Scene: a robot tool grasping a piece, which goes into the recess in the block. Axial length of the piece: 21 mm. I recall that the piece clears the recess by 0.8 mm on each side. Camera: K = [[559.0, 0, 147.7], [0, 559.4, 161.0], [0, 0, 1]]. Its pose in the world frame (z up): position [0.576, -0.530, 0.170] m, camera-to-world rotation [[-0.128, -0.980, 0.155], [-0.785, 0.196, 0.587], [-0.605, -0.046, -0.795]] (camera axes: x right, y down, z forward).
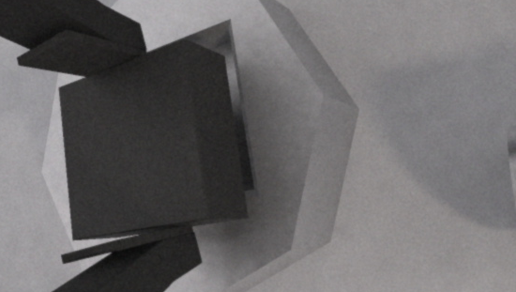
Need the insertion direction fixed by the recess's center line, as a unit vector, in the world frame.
[0.00, 0.00, -1.00]
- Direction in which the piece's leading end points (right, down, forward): [0.60, 0.07, 0.80]
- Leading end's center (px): [169, 152]
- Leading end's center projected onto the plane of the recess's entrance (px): [176, 152]
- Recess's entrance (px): [170, 126]
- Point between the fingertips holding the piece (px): [145, 148]

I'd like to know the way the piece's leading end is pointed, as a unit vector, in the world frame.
[-0.02, 0.01, -1.00]
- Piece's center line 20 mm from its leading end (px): [127, 146]

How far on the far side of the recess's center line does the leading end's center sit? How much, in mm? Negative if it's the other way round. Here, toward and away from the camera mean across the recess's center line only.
-3
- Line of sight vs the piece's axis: 35°

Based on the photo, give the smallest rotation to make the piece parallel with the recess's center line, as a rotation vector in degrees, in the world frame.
[-1, -1, 0]

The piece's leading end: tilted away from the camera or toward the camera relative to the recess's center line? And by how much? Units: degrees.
0°

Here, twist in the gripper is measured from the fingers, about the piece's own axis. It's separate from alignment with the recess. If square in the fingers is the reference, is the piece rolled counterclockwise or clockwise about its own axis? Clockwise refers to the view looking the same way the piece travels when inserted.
Clockwise
